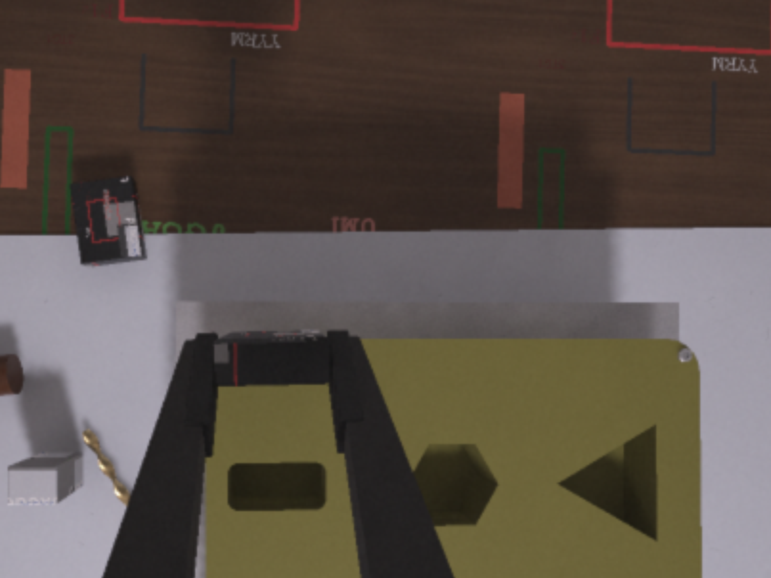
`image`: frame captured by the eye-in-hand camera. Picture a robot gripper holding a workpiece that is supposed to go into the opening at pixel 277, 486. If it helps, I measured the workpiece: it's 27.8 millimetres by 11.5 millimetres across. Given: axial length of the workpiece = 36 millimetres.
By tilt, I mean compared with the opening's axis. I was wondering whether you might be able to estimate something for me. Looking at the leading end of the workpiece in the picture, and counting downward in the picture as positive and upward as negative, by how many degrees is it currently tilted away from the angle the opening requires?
-5°
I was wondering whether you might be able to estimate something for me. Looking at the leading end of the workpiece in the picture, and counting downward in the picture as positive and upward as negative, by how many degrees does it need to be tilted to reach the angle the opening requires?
+5°
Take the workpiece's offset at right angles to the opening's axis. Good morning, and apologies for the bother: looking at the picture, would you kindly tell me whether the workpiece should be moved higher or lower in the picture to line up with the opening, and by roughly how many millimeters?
Lower, by 43.5 mm
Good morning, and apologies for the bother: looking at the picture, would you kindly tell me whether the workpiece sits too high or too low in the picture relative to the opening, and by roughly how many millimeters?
Too high, by 43.5 mm
